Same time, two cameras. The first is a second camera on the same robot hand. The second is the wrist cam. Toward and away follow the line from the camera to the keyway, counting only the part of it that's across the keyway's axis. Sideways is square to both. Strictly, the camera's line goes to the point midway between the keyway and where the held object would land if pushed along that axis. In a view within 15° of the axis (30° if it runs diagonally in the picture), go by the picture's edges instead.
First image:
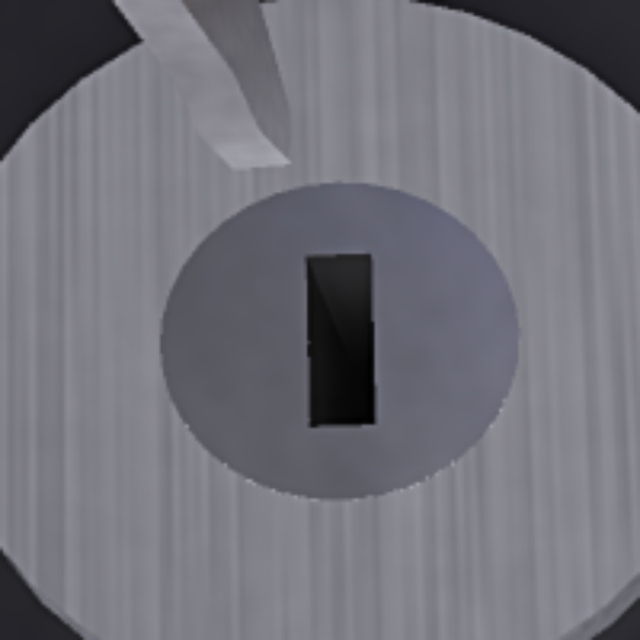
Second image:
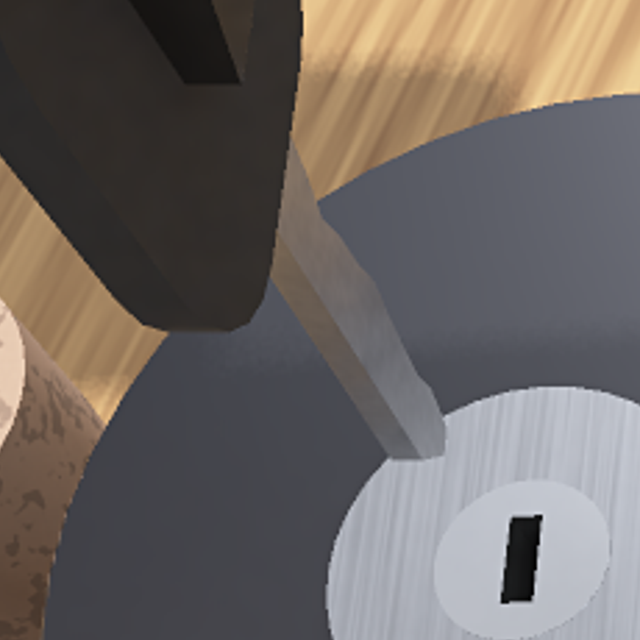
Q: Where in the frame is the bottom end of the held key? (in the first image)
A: (262, 141)
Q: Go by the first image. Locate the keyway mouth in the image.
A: (341, 340)
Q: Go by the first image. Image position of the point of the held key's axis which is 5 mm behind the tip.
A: (205, 47)
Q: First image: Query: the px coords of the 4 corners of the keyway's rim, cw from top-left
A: (306, 255), (372, 253), (376, 425), (309, 427)
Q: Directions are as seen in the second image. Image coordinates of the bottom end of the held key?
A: (430, 441)
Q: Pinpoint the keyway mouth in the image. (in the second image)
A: (521, 559)
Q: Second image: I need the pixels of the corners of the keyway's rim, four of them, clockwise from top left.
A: (510, 517), (542, 515), (533, 602), (500, 604)
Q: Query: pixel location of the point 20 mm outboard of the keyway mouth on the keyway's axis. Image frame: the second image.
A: (379, 373)
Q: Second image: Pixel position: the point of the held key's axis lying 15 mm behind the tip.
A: (333, 285)
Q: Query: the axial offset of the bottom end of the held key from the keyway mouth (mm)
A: 13.2
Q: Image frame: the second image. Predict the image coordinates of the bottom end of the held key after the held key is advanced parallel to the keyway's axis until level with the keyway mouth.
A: (519, 558)
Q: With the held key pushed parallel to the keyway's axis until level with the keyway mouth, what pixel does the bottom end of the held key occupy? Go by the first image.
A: (346, 342)
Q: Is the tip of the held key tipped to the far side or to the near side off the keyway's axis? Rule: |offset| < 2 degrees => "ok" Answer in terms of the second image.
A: Far side
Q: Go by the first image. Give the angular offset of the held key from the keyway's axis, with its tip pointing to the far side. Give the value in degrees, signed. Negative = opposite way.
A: -5
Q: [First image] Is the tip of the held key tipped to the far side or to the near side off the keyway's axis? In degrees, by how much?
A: 5 degrees to the near side
